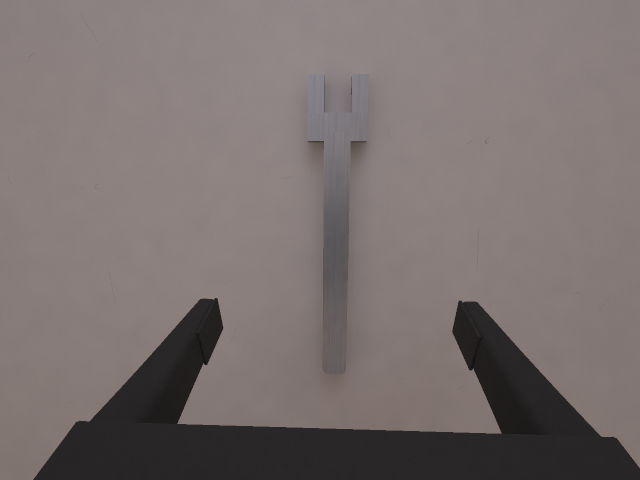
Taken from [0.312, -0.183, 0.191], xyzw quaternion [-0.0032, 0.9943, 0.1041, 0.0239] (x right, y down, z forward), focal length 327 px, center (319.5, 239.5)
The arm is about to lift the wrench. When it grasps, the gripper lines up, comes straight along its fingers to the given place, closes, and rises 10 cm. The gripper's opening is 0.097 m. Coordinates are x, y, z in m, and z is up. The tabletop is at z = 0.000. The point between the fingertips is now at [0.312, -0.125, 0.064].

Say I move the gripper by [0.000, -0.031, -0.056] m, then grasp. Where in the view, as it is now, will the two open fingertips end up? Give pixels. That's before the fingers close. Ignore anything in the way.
[252, 219] and [424, 219]

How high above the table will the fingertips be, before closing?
0.008 m

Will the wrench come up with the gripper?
Yes.
